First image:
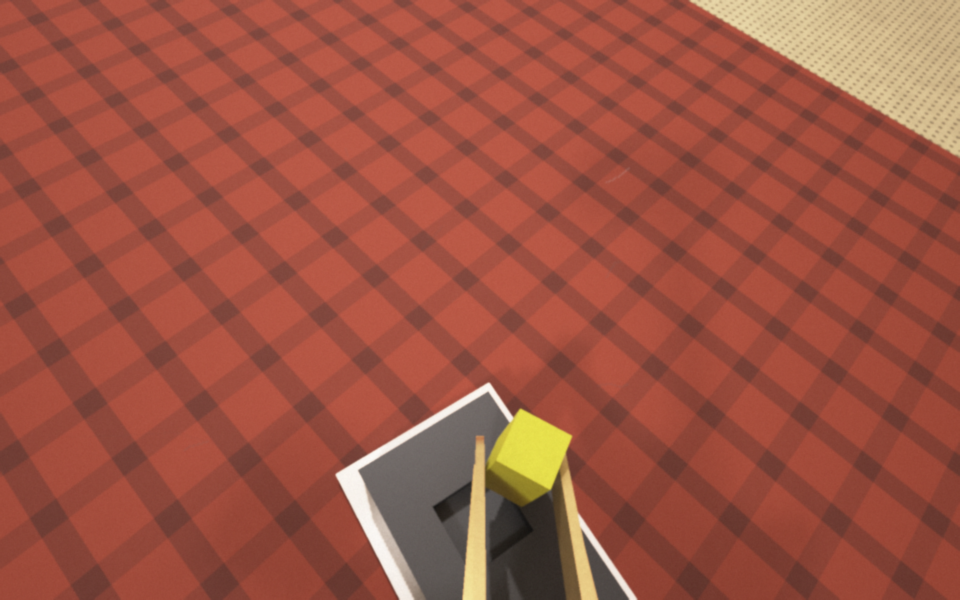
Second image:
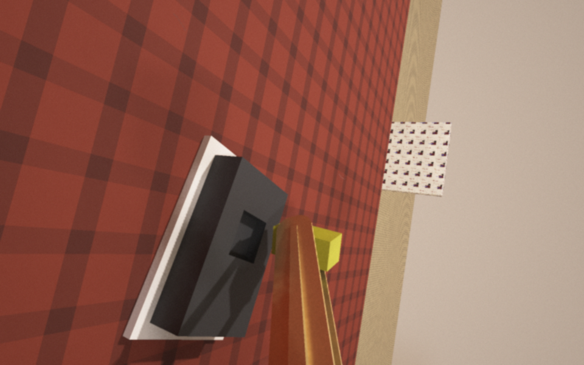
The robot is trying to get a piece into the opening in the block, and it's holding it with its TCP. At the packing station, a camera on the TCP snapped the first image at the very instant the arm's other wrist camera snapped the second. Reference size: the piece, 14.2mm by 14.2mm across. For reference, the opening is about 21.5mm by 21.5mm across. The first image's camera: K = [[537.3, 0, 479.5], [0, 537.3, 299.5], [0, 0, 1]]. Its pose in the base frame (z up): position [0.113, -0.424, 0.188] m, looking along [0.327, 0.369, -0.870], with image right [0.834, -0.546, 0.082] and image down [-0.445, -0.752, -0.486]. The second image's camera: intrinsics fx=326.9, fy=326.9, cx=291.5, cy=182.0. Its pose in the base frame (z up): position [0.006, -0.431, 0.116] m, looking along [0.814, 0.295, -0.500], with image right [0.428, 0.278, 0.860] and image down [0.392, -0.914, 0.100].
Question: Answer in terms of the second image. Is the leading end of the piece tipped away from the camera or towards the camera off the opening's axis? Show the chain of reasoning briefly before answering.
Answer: Leading end at x=279, y=236
20 mm back along its center line: x=315, y=246
If it were straight, that would be at x=315, y=243
The difference has a component of 0.8 px away from the camera
At about 0.87 px/mm, that's 0.8 / 0.87 = 0.9 mm
Its back end leans asin(0.9 / 20) = 3° that way, so its leading end points towards the camera
Answer: towards
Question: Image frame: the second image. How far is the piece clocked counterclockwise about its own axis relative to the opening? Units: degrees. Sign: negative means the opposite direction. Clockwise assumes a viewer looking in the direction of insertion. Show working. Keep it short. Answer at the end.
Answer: Across its leading end, its midline runs from x=278, y=249 to x=280, y=222
Matched to the opening, that would run from x=275, y=249 to x=284, y=222
So it's rolled about 31° counterclockwise
Answer: 31
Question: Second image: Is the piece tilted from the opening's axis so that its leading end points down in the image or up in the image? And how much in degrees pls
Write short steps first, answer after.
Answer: Leading end at x=279, y=236
20 mm back along its center line: x=315, y=246
If it were straight, that would be at x=315, y=243
The difference has a component of 2.5 px down in the image
At about 2.13 px/mm, that's 2.5 / 2.13 = 1.2 mm
Its back end leans asin(1.2 / 20) = 3° that way, so its leading end points up in the image
Answer: up, 3 degrees
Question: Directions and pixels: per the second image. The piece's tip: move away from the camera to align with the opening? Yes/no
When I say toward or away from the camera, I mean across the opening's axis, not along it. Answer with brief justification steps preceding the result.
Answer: Leading end at x=279, y=236, opening at x=249, y=237
Gap along the axis ≈ 9.2 mm
Pushed straight in, it lands at x=265, y=232
Its miss has a component of 14.4 px away from the camera
Scale that way ≈ 1.12 px/mm
Offset = 14.4 / 1.12 = 12.9 mm
Answer: no
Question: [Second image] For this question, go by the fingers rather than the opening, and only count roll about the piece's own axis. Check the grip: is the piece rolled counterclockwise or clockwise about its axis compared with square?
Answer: clockwise
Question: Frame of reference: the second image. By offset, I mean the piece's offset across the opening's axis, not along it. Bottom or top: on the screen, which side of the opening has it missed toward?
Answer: top
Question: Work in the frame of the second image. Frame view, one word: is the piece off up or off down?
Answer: up
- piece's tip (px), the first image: x=509, y=471
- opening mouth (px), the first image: x=482, y=518
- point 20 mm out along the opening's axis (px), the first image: x=489, y=508
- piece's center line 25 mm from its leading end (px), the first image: x=530, y=452
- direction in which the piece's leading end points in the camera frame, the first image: [-0.15, 0.47, 0.87]
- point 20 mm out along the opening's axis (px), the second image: x=283, y=245
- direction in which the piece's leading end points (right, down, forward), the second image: [-0.87, -0.17, 0.47]
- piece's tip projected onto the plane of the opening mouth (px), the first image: x=505, y=478
